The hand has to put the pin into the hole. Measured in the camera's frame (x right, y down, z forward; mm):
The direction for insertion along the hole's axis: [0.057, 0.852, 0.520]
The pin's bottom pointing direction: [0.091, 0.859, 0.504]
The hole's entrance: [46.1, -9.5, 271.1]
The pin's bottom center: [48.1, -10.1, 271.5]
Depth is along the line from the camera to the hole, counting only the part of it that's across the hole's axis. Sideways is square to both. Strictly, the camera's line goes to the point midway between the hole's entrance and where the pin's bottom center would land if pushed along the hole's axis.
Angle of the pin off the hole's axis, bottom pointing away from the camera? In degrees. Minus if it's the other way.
-0.7

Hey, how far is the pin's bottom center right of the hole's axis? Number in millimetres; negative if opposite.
+1.9

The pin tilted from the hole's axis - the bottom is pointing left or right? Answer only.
Right

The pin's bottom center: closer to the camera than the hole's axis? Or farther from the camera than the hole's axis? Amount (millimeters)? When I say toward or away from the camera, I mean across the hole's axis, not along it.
Farther, 1.0 mm
